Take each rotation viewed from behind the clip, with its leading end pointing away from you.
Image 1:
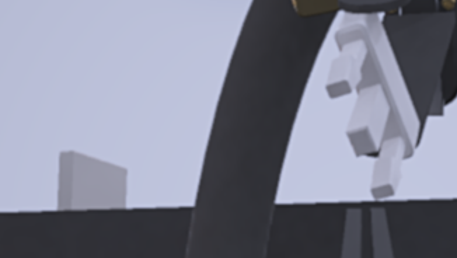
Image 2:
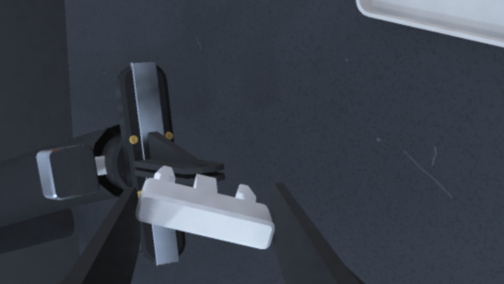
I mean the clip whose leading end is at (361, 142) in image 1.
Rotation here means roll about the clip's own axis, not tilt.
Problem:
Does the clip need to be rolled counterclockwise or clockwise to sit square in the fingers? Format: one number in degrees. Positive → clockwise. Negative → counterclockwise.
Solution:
-15.5
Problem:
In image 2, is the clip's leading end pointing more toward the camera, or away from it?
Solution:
away
